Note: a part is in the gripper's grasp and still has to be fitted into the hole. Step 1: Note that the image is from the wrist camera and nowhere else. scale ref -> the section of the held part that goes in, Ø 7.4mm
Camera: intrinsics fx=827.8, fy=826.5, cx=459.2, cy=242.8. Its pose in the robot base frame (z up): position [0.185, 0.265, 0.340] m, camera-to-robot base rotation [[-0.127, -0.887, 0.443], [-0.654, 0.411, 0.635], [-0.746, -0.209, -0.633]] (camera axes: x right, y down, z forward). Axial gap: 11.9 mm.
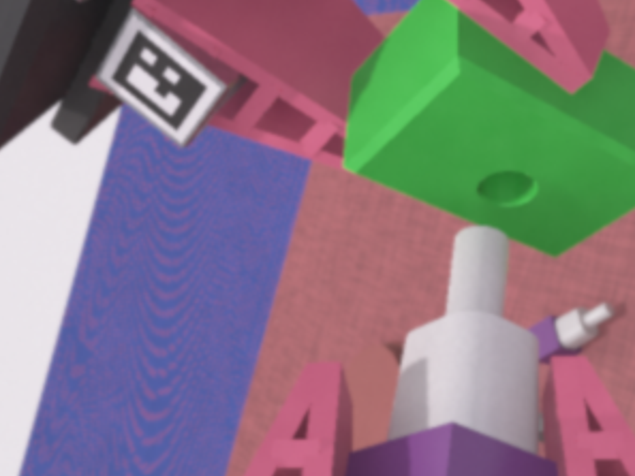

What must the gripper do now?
Swing the part's tail end 6 degrees to the right, pivoting on its tip. Move the part 4 mm to the right and 5 mm further from the camera. Then slide it straight in.
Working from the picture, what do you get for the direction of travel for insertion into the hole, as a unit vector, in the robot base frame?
[0.99, 0.00, -0.17]
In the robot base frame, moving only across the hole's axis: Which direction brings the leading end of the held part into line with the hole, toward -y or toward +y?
+y
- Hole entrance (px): (507, 189)
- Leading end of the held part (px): (482, 240)
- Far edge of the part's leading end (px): (483, 254)
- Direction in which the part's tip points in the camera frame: [0.10, -0.85, 0.52]
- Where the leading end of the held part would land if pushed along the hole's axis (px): (481, 170)
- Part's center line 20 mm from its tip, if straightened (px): (485, 376)
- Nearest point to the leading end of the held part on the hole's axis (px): (510, 257)
